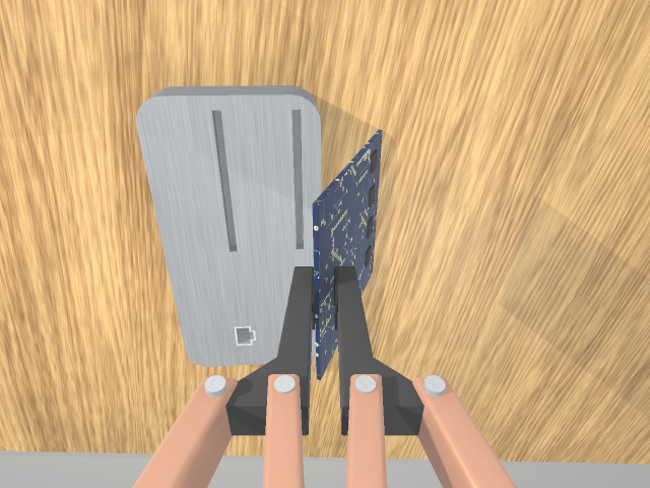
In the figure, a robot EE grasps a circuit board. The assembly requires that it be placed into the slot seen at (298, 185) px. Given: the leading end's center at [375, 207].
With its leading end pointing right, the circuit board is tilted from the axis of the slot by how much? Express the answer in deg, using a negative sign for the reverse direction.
25.4

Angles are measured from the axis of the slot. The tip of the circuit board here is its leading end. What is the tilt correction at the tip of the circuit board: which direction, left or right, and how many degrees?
Left, 25.4°

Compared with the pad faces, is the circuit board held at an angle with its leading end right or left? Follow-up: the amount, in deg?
20.9° right

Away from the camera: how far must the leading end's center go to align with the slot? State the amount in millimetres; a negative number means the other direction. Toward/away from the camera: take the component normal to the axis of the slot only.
-9.3

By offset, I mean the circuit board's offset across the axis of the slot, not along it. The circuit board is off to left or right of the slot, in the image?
Right

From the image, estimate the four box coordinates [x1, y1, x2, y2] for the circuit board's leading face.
[369, 132, 382, 269]

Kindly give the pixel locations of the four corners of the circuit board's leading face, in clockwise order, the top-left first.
[378, 132], [382, 133], [373, 269], [369, 269]

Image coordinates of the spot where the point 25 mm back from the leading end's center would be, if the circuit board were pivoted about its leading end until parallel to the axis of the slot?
[388, 236]

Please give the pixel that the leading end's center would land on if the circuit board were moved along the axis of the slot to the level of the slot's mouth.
[366, 186]

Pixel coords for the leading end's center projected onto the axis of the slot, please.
[300, 207]
